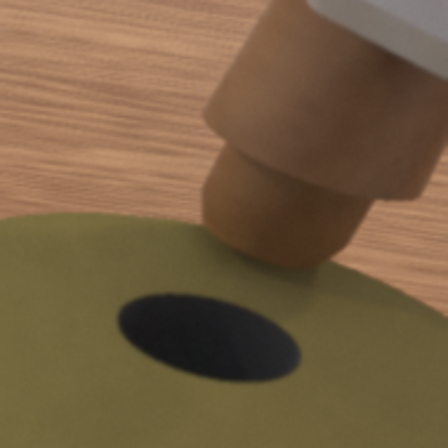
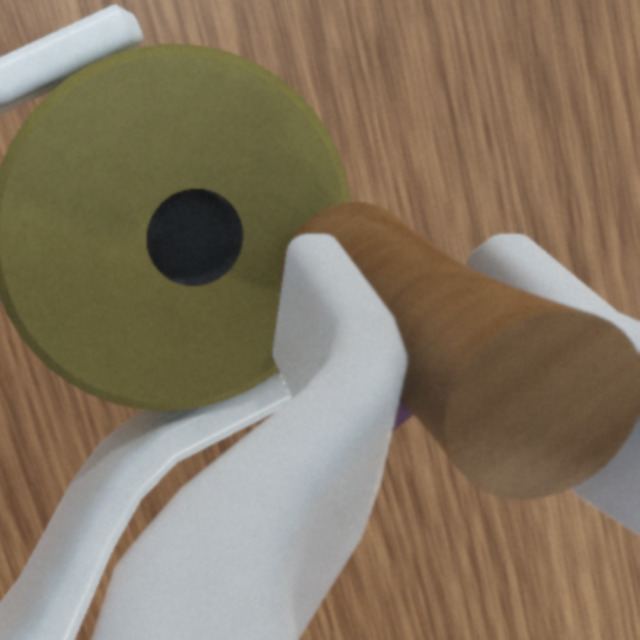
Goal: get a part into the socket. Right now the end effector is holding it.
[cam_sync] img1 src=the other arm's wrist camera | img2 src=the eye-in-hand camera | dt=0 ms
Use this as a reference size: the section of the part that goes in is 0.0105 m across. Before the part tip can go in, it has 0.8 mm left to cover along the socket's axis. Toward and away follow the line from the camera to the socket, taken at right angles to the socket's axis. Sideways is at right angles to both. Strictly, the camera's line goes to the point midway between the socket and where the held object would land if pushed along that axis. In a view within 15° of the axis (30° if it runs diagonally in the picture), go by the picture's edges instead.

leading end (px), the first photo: [261, 238]
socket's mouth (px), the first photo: [207, 335]
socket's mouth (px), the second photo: [194, 237]
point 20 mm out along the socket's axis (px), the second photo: [231, 257]
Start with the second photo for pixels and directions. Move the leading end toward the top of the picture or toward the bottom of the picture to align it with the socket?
up
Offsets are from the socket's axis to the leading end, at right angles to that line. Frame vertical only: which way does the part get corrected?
Toward the top
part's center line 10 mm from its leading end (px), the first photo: [336, 102]
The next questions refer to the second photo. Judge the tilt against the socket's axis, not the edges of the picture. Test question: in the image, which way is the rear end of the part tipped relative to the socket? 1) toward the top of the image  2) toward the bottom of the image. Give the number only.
2
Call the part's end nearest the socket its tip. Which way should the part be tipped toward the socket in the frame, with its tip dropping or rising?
dropping
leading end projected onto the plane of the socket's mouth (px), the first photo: [256, 249]
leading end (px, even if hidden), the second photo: [325, 254]
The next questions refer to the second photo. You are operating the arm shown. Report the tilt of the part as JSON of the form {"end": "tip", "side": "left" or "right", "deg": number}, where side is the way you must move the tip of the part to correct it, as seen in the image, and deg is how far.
{"end": "tip", "side": "right", "deg": 4.0}
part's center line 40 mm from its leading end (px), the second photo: [513, 386]
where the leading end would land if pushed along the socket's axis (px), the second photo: [323, 254]
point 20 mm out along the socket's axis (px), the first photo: [327, 15]
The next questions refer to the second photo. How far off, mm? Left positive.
-15.1 mm
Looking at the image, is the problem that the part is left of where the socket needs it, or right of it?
It's right of it.
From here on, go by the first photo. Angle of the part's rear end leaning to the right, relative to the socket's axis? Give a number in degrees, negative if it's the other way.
8.1
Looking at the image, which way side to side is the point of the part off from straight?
Left
